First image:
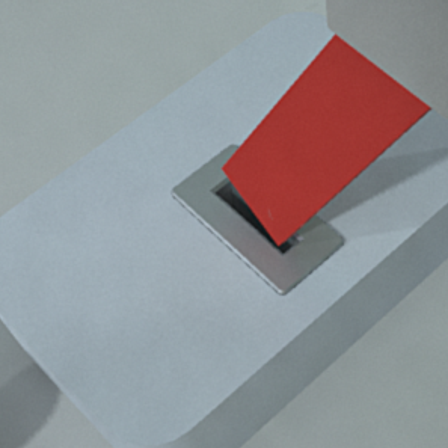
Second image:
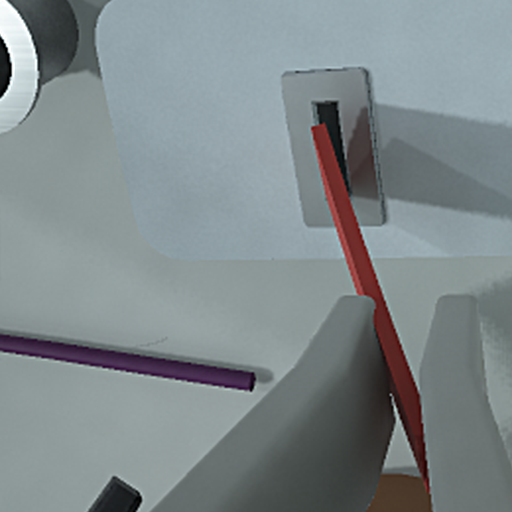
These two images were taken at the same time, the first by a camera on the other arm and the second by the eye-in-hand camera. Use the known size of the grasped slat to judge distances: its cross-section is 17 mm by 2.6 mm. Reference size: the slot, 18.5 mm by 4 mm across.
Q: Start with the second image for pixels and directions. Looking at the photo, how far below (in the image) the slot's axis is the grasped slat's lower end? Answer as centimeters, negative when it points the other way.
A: 0.0
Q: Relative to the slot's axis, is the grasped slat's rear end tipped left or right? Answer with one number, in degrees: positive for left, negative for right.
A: -24.0
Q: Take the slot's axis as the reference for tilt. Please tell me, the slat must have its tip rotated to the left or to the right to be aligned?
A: To the right.
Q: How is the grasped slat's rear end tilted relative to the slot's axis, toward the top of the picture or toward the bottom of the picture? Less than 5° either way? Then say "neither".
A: down
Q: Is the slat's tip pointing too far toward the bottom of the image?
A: No
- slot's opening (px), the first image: [256, 214]
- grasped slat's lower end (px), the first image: [253, 205]
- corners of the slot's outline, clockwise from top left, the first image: [214, 190], [230, 178], [299, 239], [283, 252]
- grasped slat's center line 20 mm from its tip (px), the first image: [314, 142]
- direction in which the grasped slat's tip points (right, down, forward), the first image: [-0.54, 0.36, 0.76]
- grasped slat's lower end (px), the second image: [325, 160]
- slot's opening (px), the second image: [332, 152]
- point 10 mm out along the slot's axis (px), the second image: [317, 174]
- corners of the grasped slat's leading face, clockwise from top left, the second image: [310, 126], [324, 122], [338, 192], [325, 195]
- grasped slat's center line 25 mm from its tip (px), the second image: [357, 261]
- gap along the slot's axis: 0.4 cm
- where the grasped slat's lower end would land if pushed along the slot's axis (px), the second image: [330, 152]
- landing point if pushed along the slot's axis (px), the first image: [254, 216]
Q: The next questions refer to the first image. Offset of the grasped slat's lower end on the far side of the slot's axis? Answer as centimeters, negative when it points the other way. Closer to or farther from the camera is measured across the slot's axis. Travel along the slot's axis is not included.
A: 0.0
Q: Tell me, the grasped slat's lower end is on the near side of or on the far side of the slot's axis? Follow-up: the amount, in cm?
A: 0.0 cm
